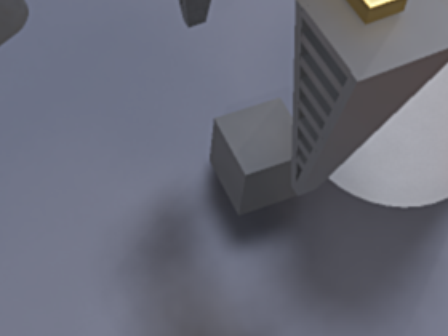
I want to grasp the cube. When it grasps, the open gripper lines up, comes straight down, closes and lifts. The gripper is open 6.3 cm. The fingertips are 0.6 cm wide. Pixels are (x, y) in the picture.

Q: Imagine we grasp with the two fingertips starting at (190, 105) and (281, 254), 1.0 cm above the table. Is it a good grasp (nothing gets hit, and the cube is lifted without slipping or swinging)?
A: Yes.
